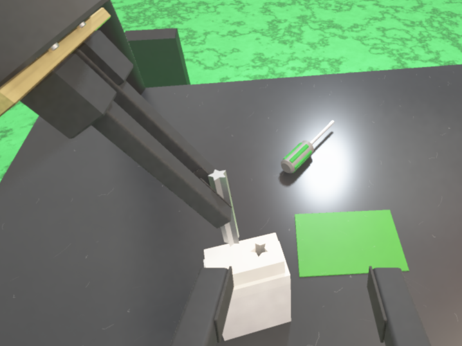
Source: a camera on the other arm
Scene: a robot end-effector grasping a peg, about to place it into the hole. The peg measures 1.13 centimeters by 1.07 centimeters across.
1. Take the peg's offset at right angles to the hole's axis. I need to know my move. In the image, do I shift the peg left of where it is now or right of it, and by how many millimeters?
Right of it, 18.1 mm
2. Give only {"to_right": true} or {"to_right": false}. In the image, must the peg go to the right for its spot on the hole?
{"to_right": true}
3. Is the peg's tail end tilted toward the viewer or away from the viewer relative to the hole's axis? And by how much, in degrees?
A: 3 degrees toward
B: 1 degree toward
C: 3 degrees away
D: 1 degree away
C
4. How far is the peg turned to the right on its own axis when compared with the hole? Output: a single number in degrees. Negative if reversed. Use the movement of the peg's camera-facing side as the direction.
-8
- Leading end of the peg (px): (232, 240)
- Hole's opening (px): (259, 249)
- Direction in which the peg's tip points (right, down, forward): [0.03, 0.78, 0.63]
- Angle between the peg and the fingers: 29 degrees
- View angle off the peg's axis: 43 degrees
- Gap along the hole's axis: 14.6 mm
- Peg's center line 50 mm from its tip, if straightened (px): (221, 189)
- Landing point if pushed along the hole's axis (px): (235, 253)
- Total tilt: 3 degrees
